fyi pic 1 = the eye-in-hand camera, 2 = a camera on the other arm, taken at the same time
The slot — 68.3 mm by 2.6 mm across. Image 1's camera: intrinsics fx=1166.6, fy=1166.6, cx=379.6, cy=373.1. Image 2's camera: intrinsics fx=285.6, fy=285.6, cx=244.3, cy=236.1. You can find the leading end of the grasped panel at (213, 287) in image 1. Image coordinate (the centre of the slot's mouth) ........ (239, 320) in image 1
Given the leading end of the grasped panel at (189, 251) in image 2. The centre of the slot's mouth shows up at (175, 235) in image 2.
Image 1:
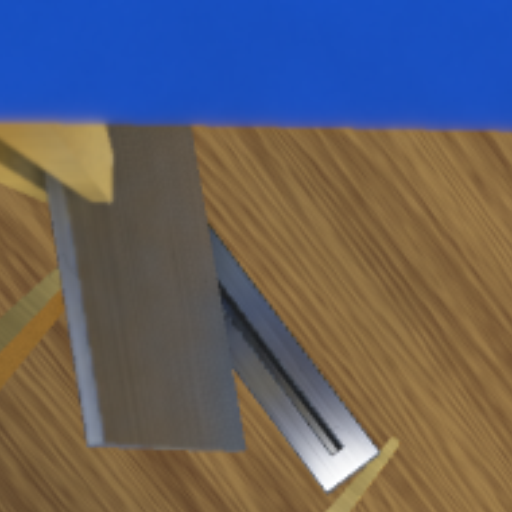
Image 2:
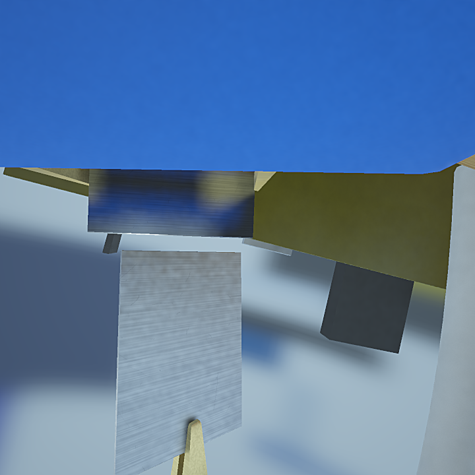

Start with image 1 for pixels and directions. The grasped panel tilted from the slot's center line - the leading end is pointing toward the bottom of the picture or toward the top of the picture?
Up
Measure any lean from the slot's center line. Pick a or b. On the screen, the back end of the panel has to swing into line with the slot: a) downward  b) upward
b
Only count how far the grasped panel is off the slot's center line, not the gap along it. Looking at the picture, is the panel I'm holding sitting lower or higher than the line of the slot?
higher
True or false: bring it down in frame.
True
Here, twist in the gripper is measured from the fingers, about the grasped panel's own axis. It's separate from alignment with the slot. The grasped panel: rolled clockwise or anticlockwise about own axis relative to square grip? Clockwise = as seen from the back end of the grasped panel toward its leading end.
Anticlockwise
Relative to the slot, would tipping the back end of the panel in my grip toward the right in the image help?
Yes
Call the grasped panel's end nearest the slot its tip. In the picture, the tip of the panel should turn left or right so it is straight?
left
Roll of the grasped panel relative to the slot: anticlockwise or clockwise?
Clockwise
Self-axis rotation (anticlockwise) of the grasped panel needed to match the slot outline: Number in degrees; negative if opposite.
27
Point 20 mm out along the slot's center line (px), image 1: (231, 304)
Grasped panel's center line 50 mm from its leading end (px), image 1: (152, 241)
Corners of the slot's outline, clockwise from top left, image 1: (140, 198), (150, 191), (340, 445), (330, 452)
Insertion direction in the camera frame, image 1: [-0.04, 0.11, 0.99]
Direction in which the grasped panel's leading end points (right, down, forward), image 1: [0.05, 0.07, 1.00]
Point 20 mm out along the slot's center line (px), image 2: (173, 273)
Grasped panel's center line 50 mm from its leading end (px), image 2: (187, 349)
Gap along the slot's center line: 8.1 mm
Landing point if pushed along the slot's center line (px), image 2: (189, 236)
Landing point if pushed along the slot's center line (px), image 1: (217, 294)
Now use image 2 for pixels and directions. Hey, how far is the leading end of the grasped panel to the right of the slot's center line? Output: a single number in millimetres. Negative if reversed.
7.3
